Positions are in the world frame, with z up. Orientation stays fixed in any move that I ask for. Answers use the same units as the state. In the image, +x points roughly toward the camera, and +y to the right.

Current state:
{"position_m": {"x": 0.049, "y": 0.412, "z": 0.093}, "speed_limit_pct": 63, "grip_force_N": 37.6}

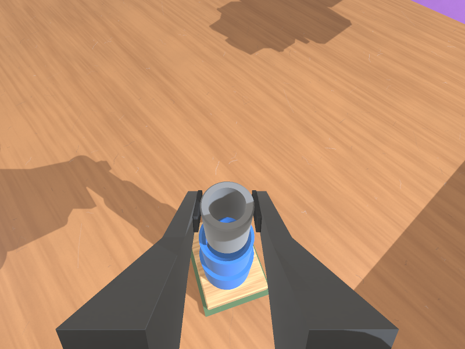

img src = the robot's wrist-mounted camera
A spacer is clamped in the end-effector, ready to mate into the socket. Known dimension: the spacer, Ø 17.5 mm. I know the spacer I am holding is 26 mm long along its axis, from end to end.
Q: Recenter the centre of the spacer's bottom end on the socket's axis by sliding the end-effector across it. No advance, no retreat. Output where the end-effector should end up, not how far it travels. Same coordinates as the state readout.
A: {"x": 0.049, "y": 0.412, "z": 0.093}
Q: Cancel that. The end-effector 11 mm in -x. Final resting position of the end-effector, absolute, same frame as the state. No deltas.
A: {"x": 0.038, "y": 0.412, "z": 0.093}
